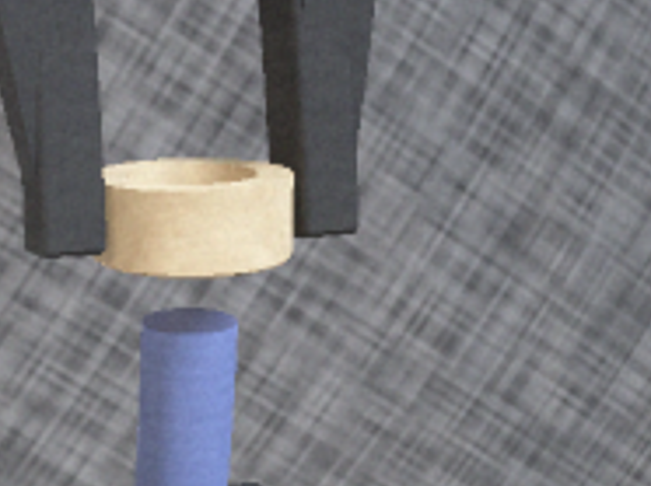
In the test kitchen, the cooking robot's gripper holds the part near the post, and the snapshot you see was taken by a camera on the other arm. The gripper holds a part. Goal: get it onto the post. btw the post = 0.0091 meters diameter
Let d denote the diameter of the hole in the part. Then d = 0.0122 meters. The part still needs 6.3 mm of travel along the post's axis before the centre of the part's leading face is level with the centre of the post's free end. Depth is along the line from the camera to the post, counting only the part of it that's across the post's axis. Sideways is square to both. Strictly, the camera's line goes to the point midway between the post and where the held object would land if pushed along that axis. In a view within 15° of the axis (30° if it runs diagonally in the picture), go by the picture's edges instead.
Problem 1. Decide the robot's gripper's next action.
It's lined up and straight, so slide it straight on.

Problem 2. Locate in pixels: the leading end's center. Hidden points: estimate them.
(191, 254)

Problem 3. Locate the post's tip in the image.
(189, 320)

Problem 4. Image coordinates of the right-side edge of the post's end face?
(237, 320)

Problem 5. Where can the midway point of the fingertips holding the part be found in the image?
(194, 244)

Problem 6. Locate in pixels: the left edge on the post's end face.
(141, 320)

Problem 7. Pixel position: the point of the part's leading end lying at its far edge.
(191, 233)

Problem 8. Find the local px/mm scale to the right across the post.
10.6

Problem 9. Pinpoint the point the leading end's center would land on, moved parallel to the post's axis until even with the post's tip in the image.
(189, 320)

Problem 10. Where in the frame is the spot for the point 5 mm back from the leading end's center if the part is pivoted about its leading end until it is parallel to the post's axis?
(192, 201)
